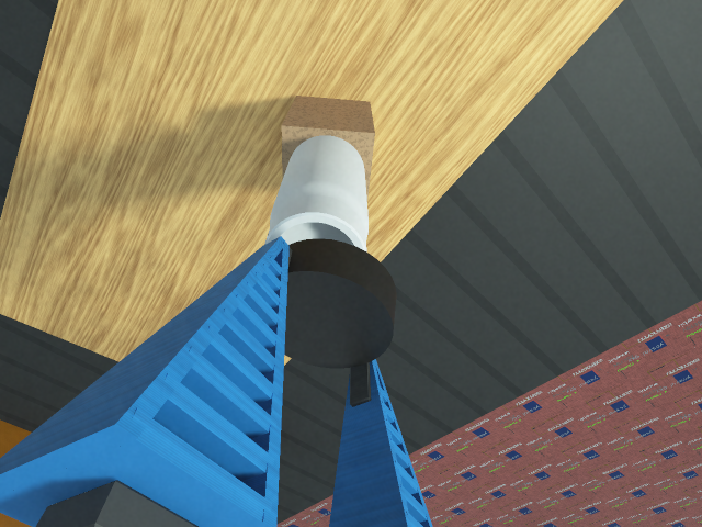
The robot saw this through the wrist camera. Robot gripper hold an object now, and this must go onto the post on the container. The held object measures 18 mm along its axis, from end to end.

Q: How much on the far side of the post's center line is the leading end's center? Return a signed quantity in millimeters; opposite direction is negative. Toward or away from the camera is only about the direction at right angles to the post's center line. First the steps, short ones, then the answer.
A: Leading end at x=329, y=291, post at x=315, y=259
Gap along the axis ≈ 28.8 mm
Pushed straight on, it lands at x=332, y=252
Its miss has a component of 9.4 px nearer to the camera
Scale that way ≈ 1.82 px/mm
Offset = 9.4 / 1.82 = 5.2 mm
Answer: -5.2
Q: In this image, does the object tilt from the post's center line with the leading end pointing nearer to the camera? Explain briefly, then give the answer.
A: If it were straight, the object would be seen about 38° from end-on
It's seen about 47° from end-on
Its tail end leans 47 - 38 = 9° further from the camera, so its leading end points nearer to the camera
Answer: yes
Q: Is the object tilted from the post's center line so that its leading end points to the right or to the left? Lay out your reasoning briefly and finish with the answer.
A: Leading end at x=329, y=291
10 mm back along its center line: x=324, y=309
If it were straight, that would be at x=328, y=307
The difference has a component of 3.5 px to the left
At about 2.65 px/mm, that's 3.5 / 2.65 = 1.3 mm
Its tail end leans asin(1.3 / 10) = 7° that way, so its leading end points to the right
Answer: right
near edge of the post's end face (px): x=319, y=215
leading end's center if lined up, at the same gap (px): x=310, y=299
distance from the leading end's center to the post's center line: 9.1 mm
